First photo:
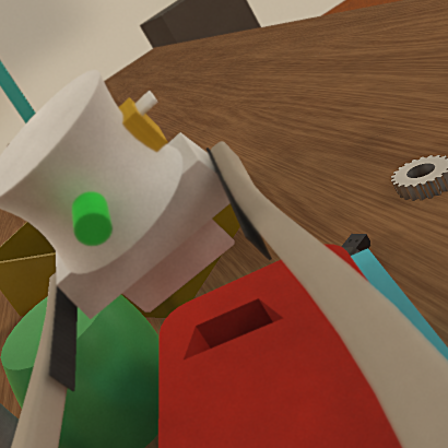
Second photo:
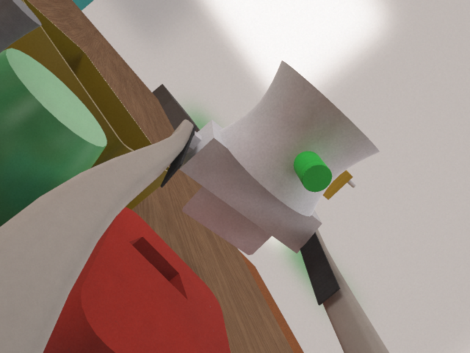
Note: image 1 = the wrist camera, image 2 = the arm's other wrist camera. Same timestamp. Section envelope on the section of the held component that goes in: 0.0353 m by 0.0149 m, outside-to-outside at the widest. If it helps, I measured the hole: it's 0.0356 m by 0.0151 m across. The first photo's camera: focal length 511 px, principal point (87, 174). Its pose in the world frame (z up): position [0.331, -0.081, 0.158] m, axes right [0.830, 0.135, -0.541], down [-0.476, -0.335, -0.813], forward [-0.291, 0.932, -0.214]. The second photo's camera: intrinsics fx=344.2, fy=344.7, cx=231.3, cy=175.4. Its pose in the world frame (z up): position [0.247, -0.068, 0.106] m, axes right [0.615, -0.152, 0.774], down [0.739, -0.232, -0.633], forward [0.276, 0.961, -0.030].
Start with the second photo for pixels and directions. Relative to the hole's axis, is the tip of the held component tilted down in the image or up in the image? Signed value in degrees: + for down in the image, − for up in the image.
6
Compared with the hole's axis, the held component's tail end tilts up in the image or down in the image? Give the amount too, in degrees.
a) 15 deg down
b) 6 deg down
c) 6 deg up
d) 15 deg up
c
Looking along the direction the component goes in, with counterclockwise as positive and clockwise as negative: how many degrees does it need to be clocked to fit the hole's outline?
-6°
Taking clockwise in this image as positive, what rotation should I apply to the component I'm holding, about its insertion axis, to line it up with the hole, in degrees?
+6°
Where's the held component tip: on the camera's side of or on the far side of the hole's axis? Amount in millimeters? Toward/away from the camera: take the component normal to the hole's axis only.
5 mm to the camera's side
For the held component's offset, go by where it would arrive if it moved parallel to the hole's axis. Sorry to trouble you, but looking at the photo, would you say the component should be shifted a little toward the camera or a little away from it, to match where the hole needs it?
away
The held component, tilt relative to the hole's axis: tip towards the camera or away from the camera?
Away
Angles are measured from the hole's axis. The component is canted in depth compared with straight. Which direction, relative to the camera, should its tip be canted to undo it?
Toward the camera
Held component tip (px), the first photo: (185, 265)
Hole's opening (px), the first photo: (229, 325)
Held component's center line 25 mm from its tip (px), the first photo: (131, 218)
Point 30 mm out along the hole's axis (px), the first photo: (184, 256)
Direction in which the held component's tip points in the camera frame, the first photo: [0.71, 0.62, 0.34]
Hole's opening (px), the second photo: (160, 263)
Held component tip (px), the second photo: (215, 224)
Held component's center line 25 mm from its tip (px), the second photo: (257, 181)
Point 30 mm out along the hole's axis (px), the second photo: (214, 218)
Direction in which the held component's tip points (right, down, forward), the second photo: [-0.66, 0.70, 0.28]
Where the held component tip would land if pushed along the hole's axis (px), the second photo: (159, 269)
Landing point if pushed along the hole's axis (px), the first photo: (231, 336)
